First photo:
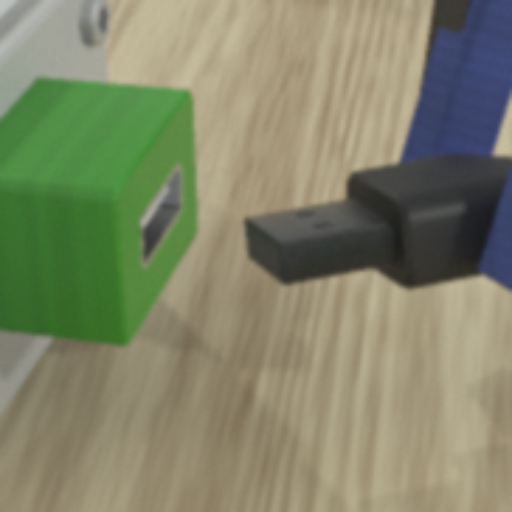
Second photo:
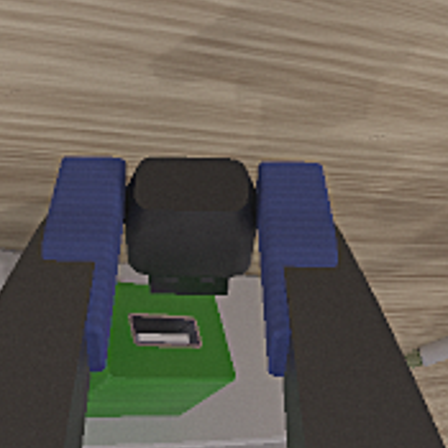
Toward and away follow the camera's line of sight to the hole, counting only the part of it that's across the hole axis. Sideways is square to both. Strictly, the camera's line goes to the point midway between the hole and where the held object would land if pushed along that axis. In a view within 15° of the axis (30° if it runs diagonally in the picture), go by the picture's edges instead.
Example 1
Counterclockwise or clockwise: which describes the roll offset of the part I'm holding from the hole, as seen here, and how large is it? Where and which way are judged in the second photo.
Clockwise, 14°.

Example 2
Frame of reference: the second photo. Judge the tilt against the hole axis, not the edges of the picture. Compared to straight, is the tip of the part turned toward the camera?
No

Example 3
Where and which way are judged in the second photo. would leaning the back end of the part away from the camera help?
yes

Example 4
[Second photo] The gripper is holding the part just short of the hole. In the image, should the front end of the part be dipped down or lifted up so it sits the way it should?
up

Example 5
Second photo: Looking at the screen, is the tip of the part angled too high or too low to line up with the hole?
Too low

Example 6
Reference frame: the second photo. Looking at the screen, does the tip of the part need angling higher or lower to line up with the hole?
Higher

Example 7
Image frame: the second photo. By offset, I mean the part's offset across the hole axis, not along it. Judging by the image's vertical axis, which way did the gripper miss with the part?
Up

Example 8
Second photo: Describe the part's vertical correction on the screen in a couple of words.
Move it down

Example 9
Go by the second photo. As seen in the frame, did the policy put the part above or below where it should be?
Above
